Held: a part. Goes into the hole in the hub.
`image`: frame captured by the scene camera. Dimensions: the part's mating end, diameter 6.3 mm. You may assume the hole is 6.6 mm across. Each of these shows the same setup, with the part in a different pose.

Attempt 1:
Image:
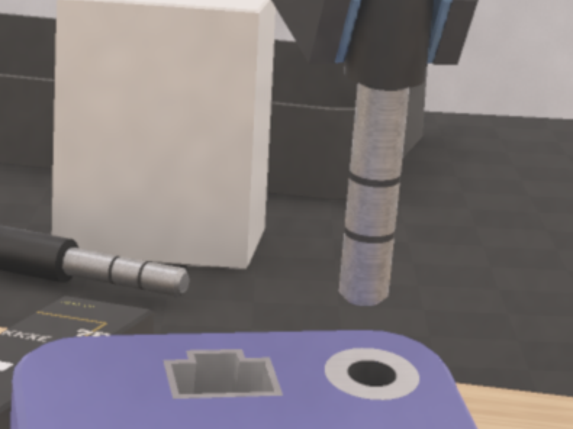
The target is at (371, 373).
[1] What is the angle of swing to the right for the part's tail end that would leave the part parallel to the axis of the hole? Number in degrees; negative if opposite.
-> 2
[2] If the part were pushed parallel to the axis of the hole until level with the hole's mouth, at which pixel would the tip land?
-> (353, 369)
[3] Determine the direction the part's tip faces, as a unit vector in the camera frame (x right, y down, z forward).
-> [-0.09, 0.93, 0.36]

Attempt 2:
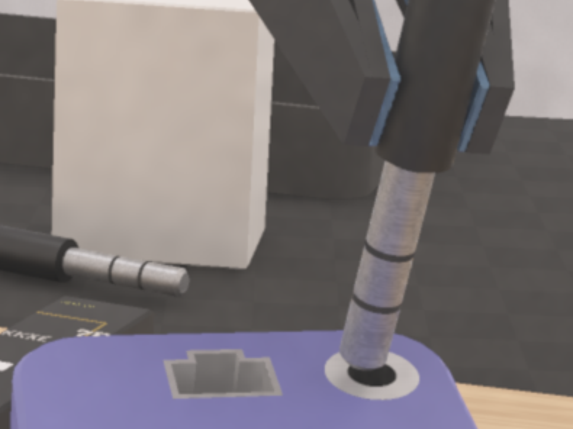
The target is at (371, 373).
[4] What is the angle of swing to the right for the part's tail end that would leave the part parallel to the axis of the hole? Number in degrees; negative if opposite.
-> -6
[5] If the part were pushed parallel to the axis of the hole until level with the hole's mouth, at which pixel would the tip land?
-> (359, 374)
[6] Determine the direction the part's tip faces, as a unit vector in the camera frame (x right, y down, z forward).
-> [-0.22, 0.88, 0.41]

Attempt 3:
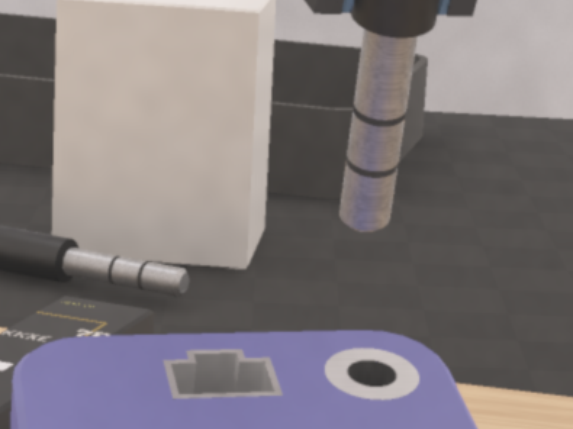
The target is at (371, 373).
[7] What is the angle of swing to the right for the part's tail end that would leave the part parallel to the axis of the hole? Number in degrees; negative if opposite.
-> -1
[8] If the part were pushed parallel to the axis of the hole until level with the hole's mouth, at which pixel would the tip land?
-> (344, 368)
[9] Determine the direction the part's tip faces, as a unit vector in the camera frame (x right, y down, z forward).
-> [-0.12, 0.80, 0.58]

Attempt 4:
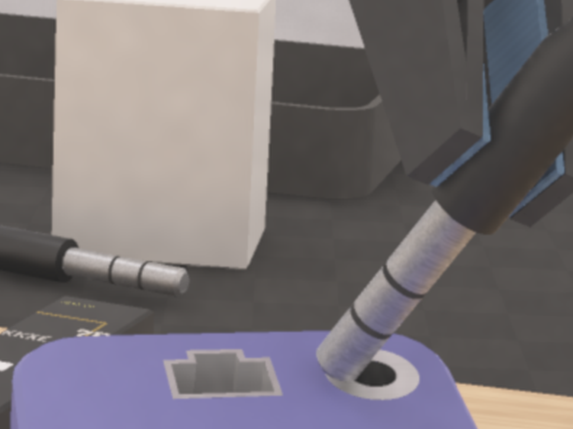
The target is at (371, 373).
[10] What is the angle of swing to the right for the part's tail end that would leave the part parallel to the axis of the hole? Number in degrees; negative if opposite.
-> -27
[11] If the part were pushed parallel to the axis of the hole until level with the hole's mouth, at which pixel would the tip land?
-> (332, 375)
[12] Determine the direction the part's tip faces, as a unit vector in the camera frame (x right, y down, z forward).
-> [-0.55, 0.70, 0.45]

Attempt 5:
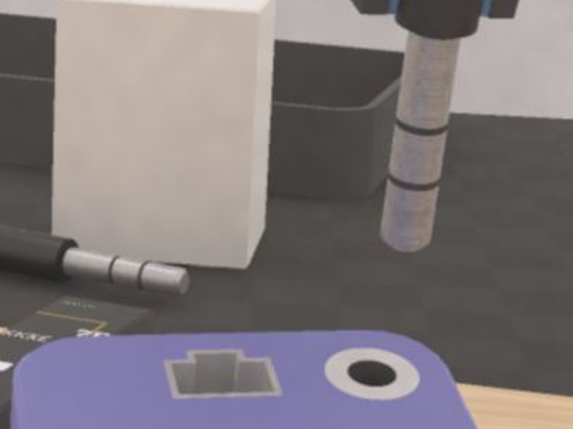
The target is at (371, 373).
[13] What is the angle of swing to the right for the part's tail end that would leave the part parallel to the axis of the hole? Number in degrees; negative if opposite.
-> 0
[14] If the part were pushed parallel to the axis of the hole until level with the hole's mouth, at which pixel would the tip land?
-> (385, 373)
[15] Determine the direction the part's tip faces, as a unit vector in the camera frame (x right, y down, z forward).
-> [-0.12, 0.89, 0.45]

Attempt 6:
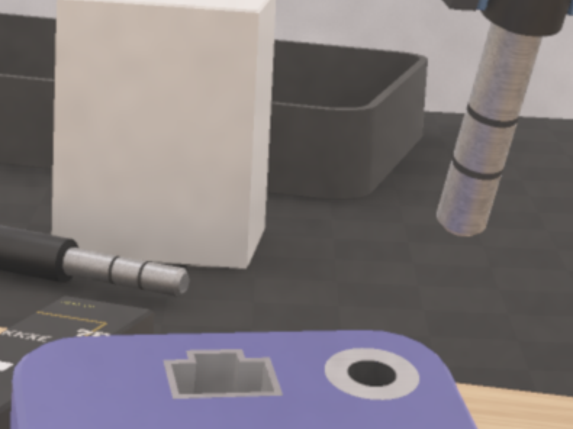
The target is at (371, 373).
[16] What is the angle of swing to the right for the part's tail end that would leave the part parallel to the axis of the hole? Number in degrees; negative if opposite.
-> -6
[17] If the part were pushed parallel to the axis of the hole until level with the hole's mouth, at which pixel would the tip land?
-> (434, 383)
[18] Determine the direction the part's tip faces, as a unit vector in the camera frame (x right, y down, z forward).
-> [-0.22, 0.82, 0.52]

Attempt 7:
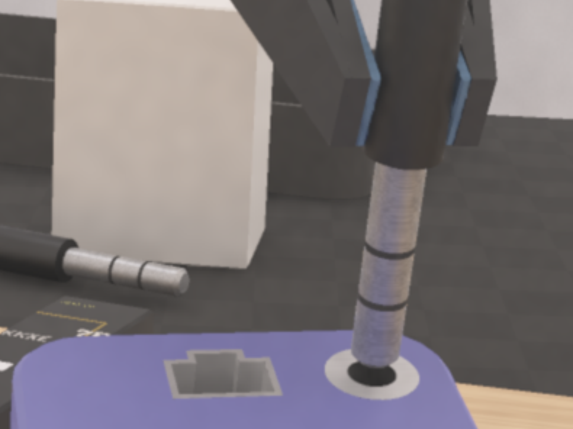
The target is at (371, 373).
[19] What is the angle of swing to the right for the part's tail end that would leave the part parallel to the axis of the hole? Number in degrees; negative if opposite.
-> 0
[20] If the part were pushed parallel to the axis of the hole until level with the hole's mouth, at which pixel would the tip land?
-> (371, 373)
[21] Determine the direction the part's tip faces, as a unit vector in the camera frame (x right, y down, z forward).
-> [-0.12, 0.89, 0.45]
